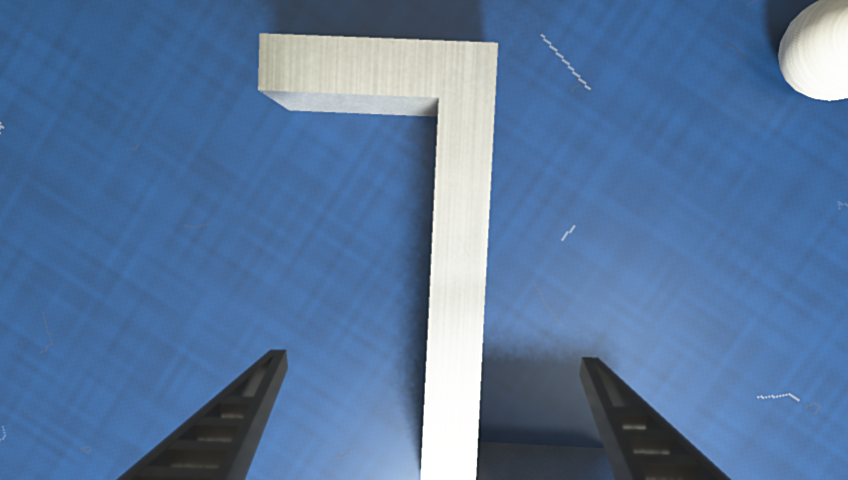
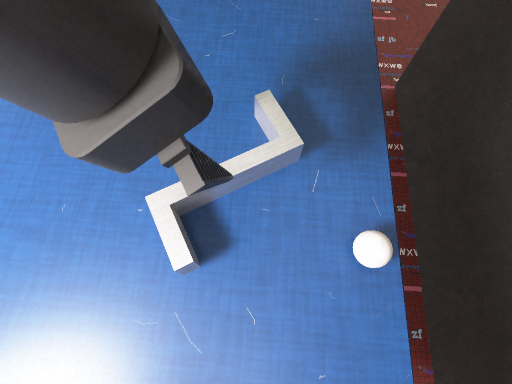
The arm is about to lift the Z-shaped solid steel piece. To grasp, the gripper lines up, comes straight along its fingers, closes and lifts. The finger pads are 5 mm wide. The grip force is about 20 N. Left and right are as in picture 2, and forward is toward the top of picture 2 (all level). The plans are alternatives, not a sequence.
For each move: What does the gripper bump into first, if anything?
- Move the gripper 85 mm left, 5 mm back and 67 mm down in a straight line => The Z-shaped solid steel piece
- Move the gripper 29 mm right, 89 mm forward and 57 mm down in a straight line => The Z-shaped solid steel piece
